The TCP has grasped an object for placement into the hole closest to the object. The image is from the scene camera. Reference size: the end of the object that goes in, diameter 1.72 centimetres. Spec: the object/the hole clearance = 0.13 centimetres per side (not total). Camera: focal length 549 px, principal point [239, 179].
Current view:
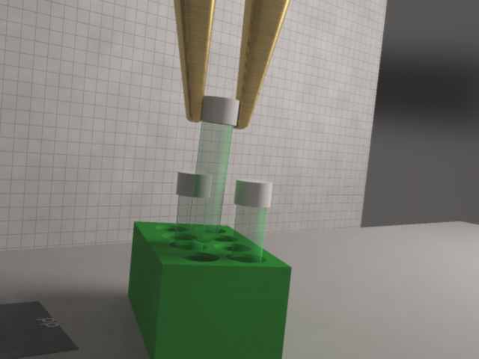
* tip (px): [202, 242]
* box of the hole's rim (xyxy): [181, 252, 216, 261]
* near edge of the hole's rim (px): [198, 260]
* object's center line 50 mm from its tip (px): [213, 152]
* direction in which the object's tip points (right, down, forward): [-0.13, 0.99, 0.07]
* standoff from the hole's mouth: 8.4 mm
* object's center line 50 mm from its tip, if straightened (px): [210, 152]
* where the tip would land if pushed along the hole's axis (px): [200, 256]
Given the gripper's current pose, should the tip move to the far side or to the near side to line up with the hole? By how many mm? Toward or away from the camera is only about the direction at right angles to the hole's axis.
Can't tell exactly from this view: probably between 6.0 mm to the near side and 5.0 mm to the far side. A closer look or another angle would help.
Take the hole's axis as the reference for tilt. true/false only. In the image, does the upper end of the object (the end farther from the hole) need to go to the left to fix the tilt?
true
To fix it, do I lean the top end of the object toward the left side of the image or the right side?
Left side
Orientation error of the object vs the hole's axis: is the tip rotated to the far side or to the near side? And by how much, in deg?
near side, 1 degree
